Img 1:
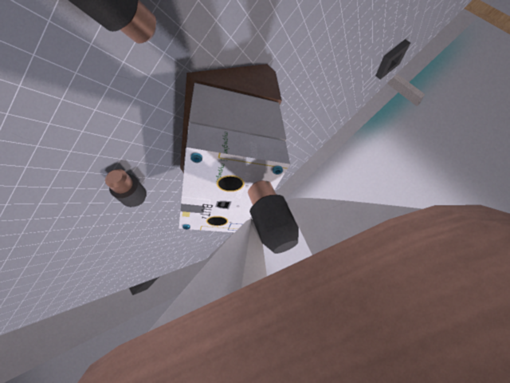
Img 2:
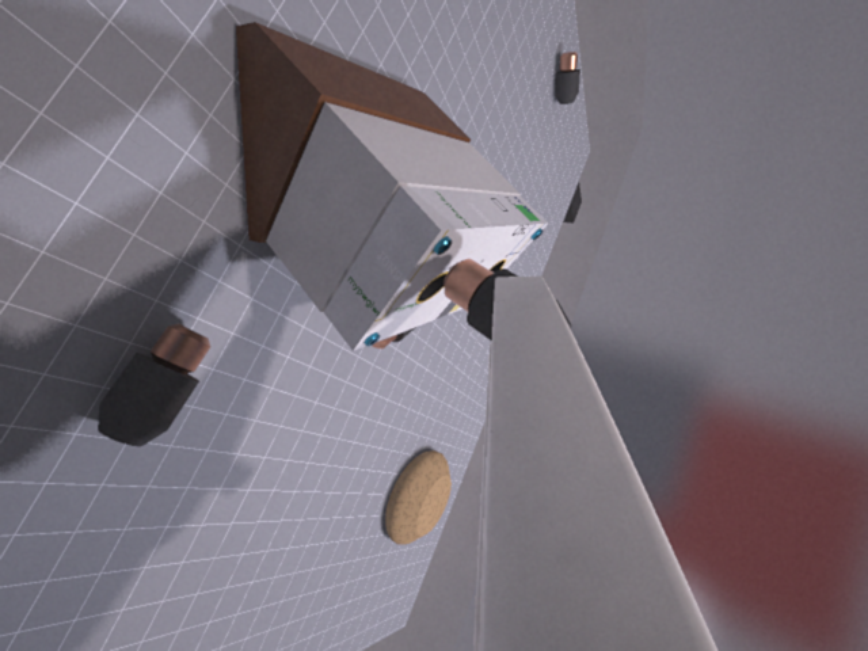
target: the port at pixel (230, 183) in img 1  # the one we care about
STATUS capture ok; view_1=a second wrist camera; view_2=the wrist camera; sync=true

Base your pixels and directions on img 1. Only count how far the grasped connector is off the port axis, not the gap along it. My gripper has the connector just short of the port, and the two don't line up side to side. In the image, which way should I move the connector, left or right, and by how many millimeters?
Left, 16.3 mm
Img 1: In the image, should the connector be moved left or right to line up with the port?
Left
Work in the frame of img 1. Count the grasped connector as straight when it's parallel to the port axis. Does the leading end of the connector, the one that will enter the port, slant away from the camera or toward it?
toward
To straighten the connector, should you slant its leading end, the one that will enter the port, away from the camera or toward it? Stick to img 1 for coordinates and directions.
away
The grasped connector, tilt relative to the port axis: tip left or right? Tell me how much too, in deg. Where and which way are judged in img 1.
left, 16 deg
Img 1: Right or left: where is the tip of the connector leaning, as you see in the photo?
left
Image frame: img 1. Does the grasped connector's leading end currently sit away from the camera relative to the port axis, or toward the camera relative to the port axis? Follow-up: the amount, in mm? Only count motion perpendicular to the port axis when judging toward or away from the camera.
toward, 4.8 mm
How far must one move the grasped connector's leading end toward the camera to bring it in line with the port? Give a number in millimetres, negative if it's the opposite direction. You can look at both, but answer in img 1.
-4.8
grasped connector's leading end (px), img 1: [258, 186]
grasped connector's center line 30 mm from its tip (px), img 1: [278, 231]
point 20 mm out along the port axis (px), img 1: [230, 212]
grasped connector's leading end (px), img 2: [454, 275]
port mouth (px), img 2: [434, 287]
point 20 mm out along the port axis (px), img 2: [469, 328]
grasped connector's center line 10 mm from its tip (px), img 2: [478, 291]
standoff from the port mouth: 6.0 mm
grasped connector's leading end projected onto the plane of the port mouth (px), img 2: [442, 262]
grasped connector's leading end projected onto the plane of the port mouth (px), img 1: [257, 177]
